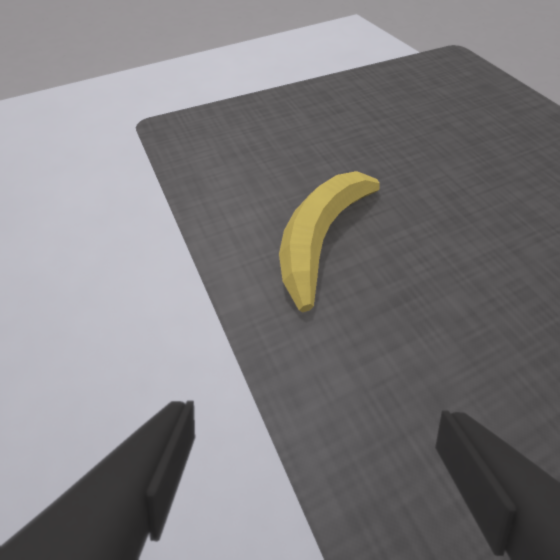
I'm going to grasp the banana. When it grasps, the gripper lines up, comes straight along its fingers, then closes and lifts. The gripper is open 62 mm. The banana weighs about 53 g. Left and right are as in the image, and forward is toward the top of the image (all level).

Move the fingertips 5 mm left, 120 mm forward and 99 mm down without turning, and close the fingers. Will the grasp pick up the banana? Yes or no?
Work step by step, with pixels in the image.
Open fingertips: (237, 267) and (330, 271)
Their height above the table: 8 mm
Way in: clear.
The fingers overlap it by 17 mm from their tips.
Width at the pads: 24 mm
Once gripped, the pads press on it about 10° from head-on.
Weight: about 53 g
Center of mass: (320, 221)
The pads can hold that.
Answer: Yes

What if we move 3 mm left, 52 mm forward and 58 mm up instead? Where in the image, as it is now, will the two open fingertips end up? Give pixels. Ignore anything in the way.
(160, 84) and (465, 95)

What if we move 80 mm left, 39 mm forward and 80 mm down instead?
(72, 375) and (196, 380)
